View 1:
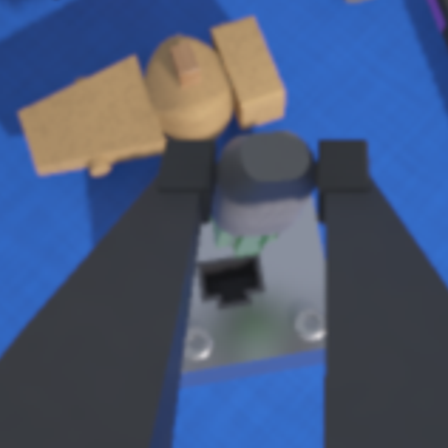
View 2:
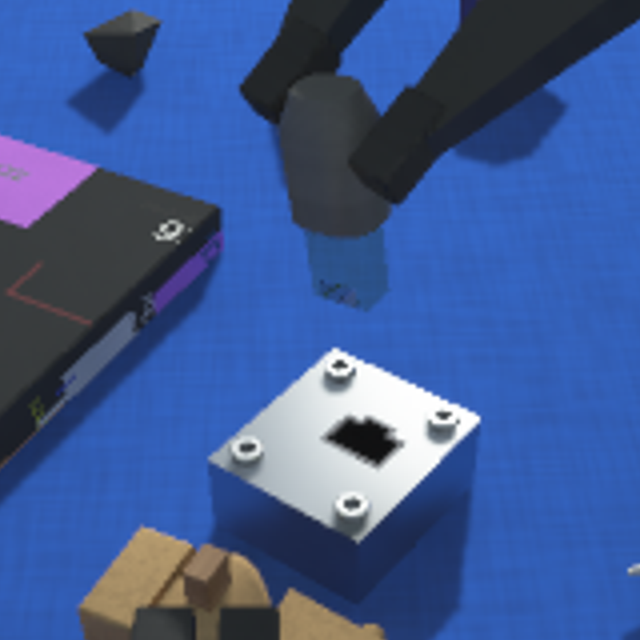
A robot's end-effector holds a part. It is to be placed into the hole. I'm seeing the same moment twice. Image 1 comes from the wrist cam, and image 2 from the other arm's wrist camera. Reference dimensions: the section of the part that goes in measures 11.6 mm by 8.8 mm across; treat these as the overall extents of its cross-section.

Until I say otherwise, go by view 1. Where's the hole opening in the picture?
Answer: [230, 277]
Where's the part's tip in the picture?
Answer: [242, 228]
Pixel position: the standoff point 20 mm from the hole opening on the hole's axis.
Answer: [228, 251]
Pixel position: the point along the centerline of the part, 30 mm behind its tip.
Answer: [268, 171]
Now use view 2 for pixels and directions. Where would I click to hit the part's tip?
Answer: [351, 295]
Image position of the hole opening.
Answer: [362, 441]
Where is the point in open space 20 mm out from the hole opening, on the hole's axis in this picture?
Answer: [365, 360]
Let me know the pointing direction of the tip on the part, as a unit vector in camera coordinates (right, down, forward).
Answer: [0.15, 0.70, 0.70]
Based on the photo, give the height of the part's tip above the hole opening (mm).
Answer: 33.2 mm
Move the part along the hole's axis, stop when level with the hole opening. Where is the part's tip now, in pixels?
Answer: [349, 435]
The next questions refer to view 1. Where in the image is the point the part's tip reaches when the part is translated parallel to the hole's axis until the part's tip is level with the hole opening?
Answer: [244, 274]
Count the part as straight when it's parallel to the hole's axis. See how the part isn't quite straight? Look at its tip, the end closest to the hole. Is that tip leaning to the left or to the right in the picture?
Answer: Left
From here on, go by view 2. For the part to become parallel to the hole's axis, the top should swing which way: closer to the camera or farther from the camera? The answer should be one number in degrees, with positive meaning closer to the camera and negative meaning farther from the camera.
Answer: 5
